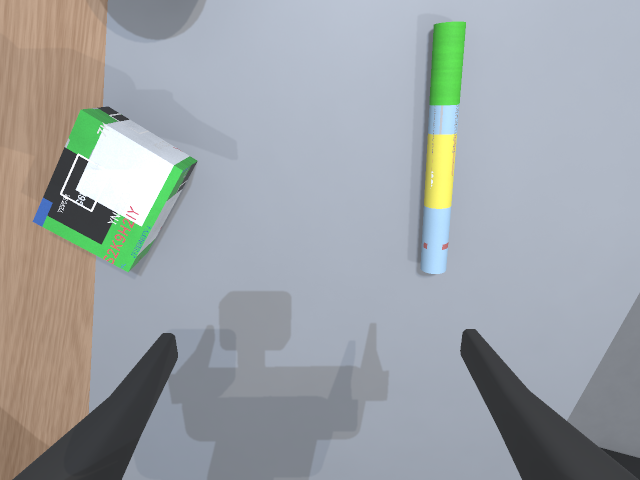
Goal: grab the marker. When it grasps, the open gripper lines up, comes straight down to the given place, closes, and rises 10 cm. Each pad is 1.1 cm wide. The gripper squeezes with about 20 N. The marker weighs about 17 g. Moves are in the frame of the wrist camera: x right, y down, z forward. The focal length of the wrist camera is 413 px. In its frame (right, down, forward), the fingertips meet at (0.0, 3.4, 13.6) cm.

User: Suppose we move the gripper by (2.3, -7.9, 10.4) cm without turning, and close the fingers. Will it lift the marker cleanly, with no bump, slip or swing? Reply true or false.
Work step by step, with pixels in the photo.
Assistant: Open fingertips: (277, 163) and (439, 161)
Their height above the table: 0.8 cm
Way in: a finger hits the marker at (444, 156).
Answer: false

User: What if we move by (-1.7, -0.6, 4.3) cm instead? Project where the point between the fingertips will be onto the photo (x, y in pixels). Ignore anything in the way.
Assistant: (280, 304)

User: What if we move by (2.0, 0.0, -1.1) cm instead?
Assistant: (385, 352)

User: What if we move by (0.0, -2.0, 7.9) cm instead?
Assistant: (319, 266)

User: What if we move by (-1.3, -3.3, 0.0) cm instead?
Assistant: (279, 242)
